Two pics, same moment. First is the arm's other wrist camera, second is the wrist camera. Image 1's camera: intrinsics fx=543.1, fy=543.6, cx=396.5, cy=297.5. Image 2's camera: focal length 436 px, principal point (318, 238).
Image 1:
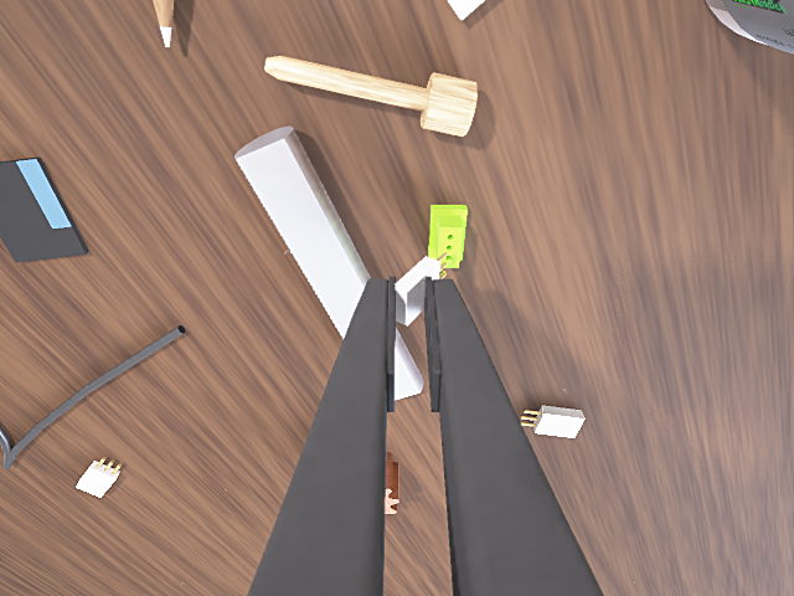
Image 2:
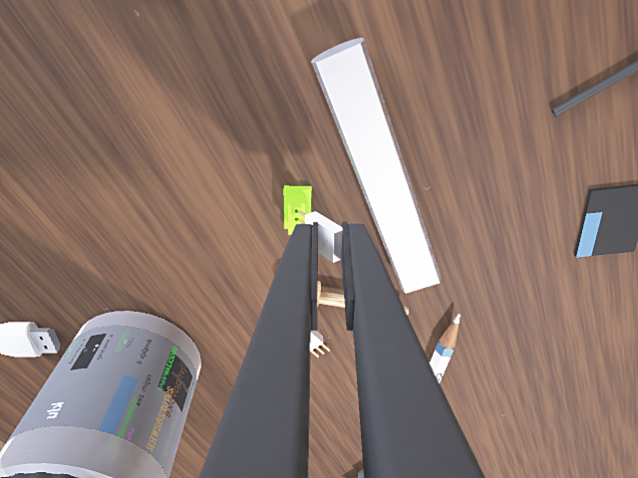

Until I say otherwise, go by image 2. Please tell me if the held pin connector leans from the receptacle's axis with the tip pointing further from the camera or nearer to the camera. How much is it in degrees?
further, 8°

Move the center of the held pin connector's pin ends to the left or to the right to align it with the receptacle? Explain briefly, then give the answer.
Tip at (300, 220), receptacle at (296, 219)
Gap along the axis ≈ 4.8 mm
Pushed straight in, it lands at (300, 214)
Its miss has a component of 3.2 px to the right
Scale that way ≈ 2.62 px/mm
Offset = 3.2 / 2.62 = 1.2 mm
Answer: left

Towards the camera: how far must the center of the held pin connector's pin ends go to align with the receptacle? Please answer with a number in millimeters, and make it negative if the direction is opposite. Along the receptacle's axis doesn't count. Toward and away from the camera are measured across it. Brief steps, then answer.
Image 2: tip at (300, 220), receptacle at (296, 219)
Image 1: tip at (445, 263), receptacle at (449, 248)
Let g be the gap along the axis, d the offset away from image 2's camera, and s the offset to the right in image 2
s ≈ 1.2 mm
In image 2 it looks 0.3 mm out along the axis: 0.5 g + 0.87 d - 0.01 s = 0.3
In image 1 it looks 4.2 mm out along the axis: 0.5 g - 0.83 d - 0.24 s = 4.2
Solving: g = 4.9 mm, d = -2.5 mm
Answer: -2.5

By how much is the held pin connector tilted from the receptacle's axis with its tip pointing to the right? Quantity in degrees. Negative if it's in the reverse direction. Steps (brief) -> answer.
Tip at (300, 220)
20 mm back along its center line: (331, 241)
If it were straight, that would be at (297, 250)
The difference has a component of 33.2 px to the right
At about 2.98 px/mm, that's 33.2 / 2.98 = 11.1 mm
Its rear end leans asin(11.1 / 20) = 34° that way, so its tip points to the left
Answer: -34
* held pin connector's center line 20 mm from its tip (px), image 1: (407, 299)
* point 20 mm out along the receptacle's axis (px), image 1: (455, 285)
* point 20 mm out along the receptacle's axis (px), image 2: (294, 248)
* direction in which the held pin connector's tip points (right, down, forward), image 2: [-0.57, -0.38, 0.73]
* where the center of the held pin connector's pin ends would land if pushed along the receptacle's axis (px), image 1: (444, 254)
